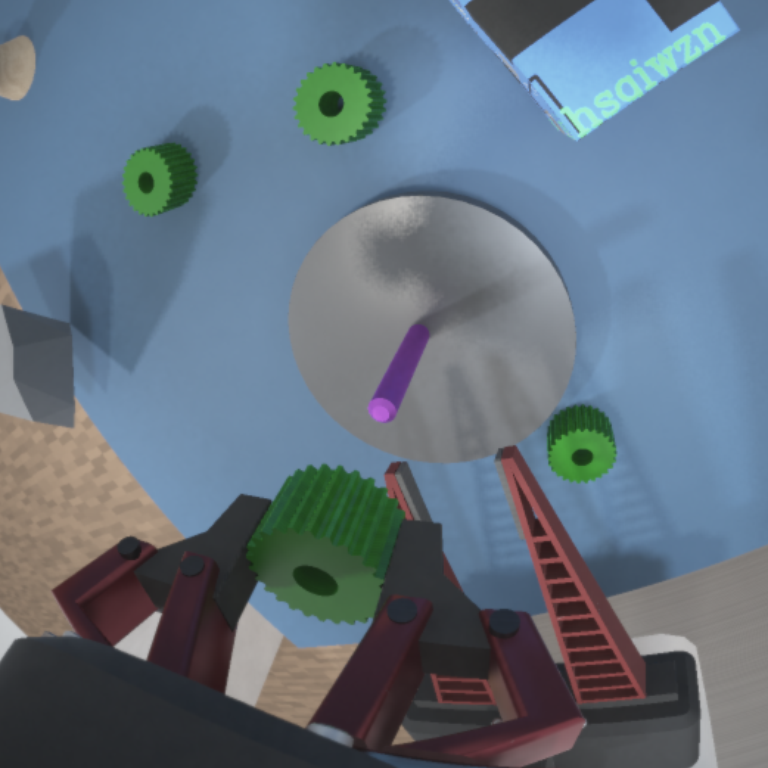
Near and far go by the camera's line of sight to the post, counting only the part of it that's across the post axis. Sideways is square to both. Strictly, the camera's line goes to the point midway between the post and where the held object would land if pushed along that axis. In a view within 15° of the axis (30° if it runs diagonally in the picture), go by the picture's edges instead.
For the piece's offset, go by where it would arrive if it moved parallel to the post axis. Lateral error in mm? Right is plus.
1.8 mm
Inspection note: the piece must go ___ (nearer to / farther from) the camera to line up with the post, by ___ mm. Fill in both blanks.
Farther from, 3.5 mm
